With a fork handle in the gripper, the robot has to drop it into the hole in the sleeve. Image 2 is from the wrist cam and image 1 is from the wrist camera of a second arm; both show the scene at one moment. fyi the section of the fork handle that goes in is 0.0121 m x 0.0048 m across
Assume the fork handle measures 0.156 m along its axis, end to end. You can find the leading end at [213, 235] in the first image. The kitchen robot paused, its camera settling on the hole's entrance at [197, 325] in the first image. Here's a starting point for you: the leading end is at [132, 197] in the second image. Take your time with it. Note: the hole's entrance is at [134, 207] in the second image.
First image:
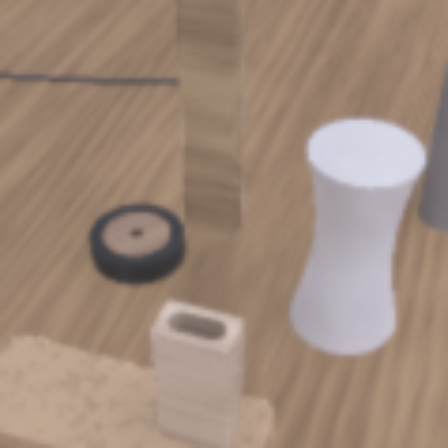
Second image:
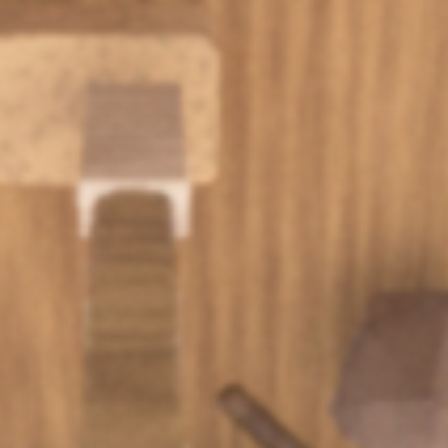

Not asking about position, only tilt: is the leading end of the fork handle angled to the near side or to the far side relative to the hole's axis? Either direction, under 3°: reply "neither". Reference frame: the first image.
neither

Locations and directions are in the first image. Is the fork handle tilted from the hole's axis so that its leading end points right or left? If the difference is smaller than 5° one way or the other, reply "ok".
ok

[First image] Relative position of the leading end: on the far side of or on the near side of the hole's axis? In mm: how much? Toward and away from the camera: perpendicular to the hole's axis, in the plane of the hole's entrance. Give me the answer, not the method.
Far side, 10.3 mm

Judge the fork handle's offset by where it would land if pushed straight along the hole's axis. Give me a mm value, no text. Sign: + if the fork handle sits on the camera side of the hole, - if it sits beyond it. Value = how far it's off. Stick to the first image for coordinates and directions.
-10.3

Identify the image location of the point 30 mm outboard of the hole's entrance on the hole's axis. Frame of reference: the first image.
[194, 218]

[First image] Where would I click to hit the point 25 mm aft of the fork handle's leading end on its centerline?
[212, 135]

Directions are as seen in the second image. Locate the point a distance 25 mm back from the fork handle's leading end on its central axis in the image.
[132, 289]

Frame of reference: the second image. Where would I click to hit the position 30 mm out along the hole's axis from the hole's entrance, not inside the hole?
[134, 312]

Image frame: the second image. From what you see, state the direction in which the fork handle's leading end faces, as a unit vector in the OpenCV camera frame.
[0.00, -0.32, 0.95]

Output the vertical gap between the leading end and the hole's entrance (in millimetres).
16.7 mm

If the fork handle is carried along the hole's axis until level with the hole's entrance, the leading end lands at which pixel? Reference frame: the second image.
[132, 146]

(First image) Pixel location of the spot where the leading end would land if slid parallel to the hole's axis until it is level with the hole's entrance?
[213, 291]
